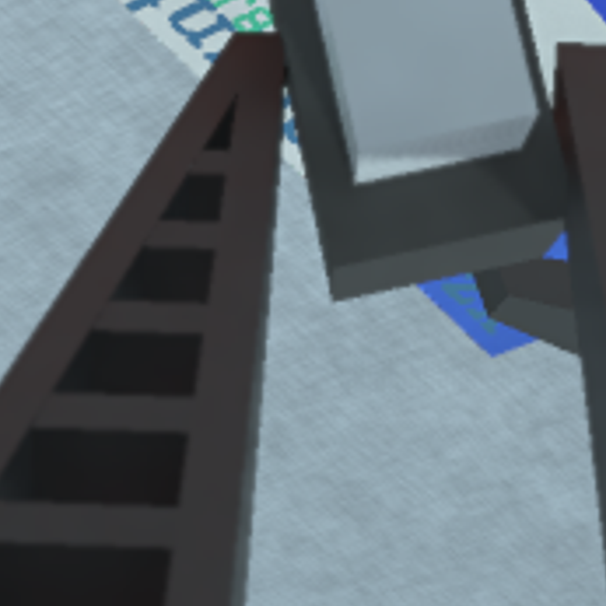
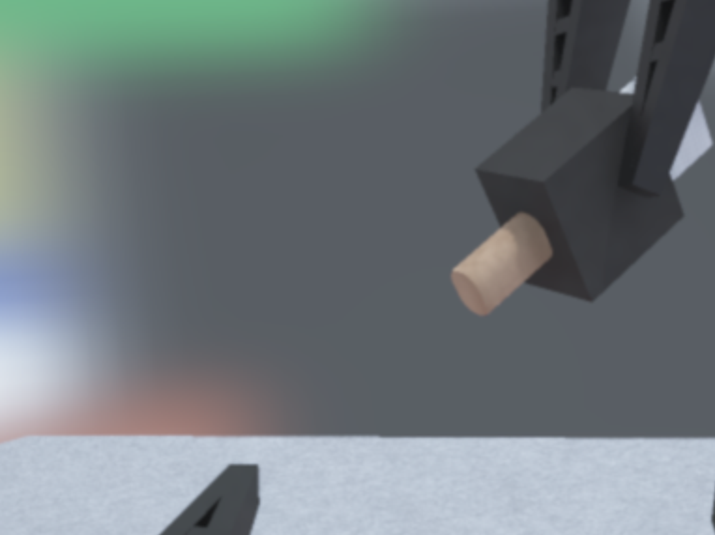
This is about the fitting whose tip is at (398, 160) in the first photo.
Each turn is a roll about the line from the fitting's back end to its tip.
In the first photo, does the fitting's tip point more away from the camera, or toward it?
Away

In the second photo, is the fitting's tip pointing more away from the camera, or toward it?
Toward

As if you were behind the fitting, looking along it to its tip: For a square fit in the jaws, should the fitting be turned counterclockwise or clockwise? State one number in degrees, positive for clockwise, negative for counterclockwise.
14.2

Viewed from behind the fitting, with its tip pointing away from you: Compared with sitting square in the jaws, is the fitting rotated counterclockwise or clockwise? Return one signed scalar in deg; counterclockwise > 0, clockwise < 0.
14.2
